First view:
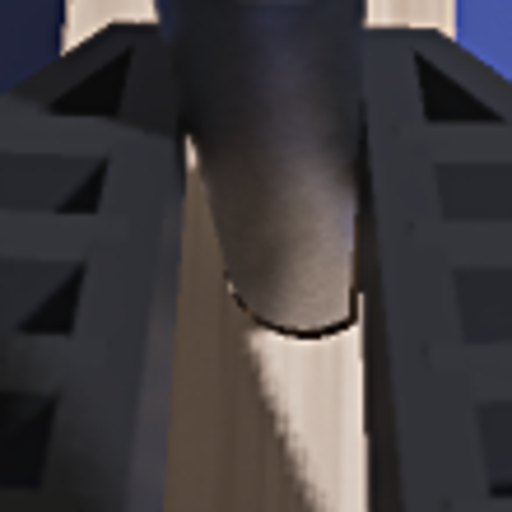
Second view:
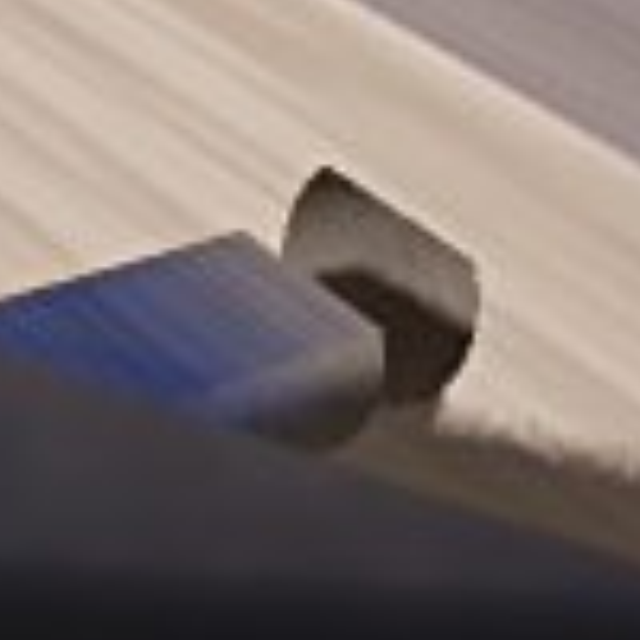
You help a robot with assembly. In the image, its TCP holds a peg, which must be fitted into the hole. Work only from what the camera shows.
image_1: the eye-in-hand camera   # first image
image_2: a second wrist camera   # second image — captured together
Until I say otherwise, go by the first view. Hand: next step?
Tilt the peg's rear end 2 deg to the right, pivoting on its tip. Shift the peg 2 mm toward the top of the picture. Then guide it straight in.
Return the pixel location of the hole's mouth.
(307, 259)
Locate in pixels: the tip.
(303, 255)
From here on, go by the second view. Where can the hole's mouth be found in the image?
(376, 281)
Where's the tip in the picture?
(298, 334)
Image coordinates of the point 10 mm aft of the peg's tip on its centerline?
(156, 382)
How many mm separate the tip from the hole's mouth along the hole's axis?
8 mm
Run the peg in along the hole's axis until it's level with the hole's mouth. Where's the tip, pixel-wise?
(394, 303)
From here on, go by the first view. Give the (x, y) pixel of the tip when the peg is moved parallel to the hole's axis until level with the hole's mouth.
(301, 276)
